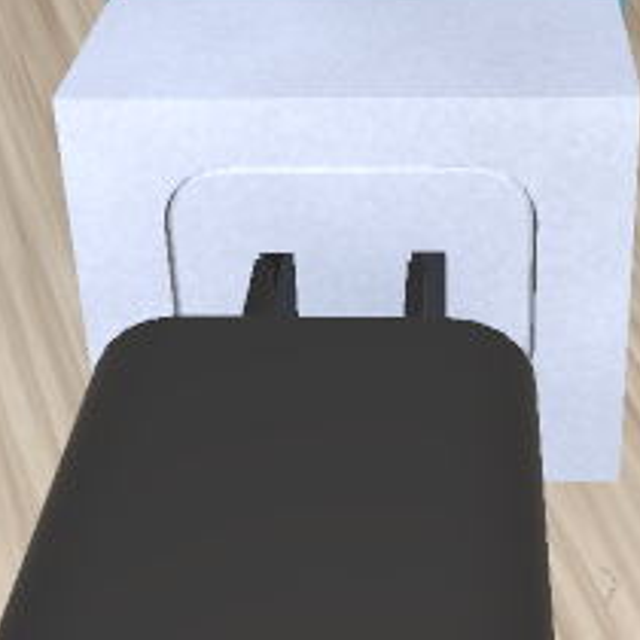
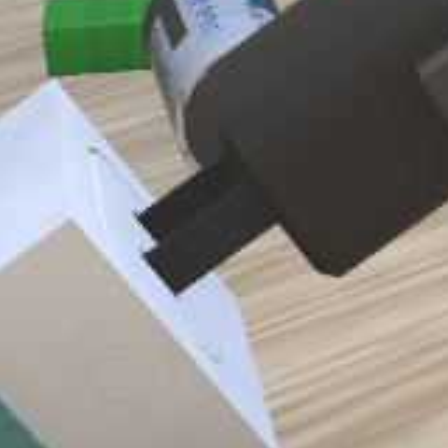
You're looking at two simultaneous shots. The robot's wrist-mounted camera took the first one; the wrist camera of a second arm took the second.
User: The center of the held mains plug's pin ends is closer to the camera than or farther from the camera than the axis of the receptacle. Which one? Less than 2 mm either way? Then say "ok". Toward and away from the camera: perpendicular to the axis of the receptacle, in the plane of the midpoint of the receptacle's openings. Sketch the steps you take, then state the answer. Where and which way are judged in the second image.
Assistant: The second image: tip at [156, 255], receptacle at [155, 253]
The first image: tip at [341, 288], receptacle at [354, 289]
Let g be the gap along the axis, d the offset away from the second image's camera, and s the offset downward in the second image
s ≈ 0.2 mm
In the second image it looks -0.1 mm out along the axis: 0.98 g + 0.18 d = -0.1
In the first image it looks -1.1 mm across the axis (right is positive): 0.97 d - 0.25 s = -1.1
Solving: g = 0.1 mm, d = -1.1 mm
Answer: ok
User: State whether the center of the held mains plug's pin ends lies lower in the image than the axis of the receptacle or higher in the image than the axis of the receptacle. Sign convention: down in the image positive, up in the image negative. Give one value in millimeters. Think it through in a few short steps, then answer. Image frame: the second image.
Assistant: Tip at [156, 255], receptacle at [155, 253]
Gap along the axis ≈ 0.1 mm
Pushed straight in, it lands at [155, 255]
Its miss has a component of 1.3 px down in the image
Scale that way ≈ 8.06 px/mm
Offset = 1.3 / 8.06 = 0.2 mm
Answer: 0.2
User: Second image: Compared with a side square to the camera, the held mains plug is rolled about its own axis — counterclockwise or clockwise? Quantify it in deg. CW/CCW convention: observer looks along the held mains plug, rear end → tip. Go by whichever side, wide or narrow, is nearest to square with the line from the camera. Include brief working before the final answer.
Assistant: Across its tip, its midline runs from [140, 236] to [171, 273]
Square to the camera, that would run from [141, 234] to [171, 275]
So it's rolled about 21° counterclockwise
Answer: 21 degrees counterclockwise
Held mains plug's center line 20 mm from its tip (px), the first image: [315, 476]
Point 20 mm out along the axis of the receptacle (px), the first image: [331, 477]
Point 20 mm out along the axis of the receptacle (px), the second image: [284, 160]
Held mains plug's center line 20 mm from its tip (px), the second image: [285, 161]
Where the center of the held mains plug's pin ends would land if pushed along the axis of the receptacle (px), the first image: [341, 286]
